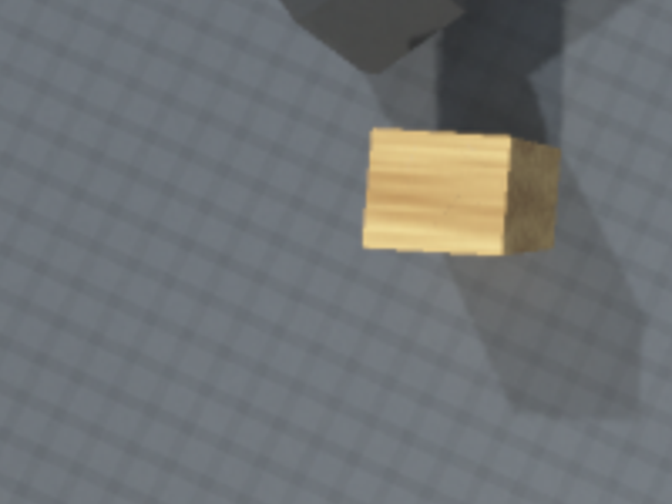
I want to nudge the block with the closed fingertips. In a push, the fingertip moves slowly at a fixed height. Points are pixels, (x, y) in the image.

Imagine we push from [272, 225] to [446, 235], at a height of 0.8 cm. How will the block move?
It slides, and turns counterclockwise by about 15° (seen from above).
